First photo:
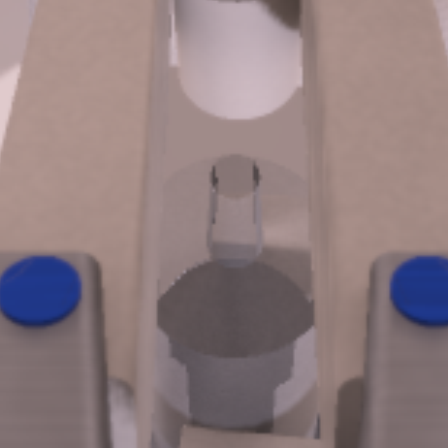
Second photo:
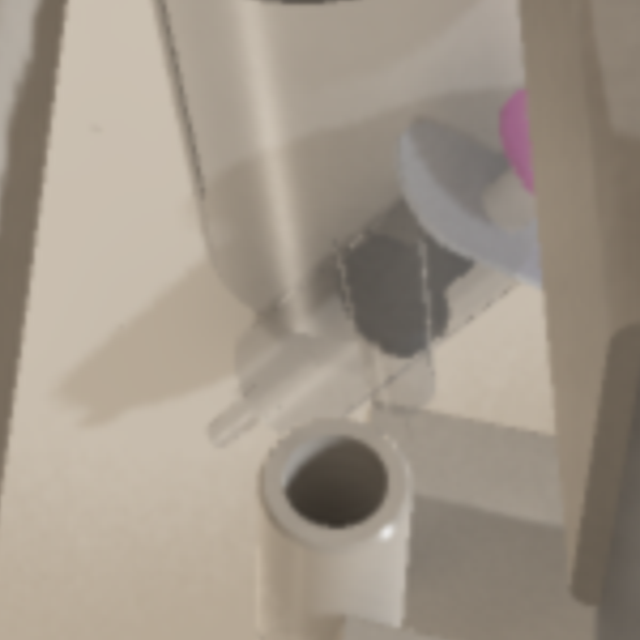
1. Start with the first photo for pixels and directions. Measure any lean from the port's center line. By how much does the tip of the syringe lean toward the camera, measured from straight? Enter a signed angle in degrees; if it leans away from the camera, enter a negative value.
8°
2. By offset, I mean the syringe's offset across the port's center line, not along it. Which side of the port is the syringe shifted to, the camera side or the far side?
The camera side, 4.1 mm.
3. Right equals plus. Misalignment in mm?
-0.8 mm
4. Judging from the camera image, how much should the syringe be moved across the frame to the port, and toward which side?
0.8 mm toward the right
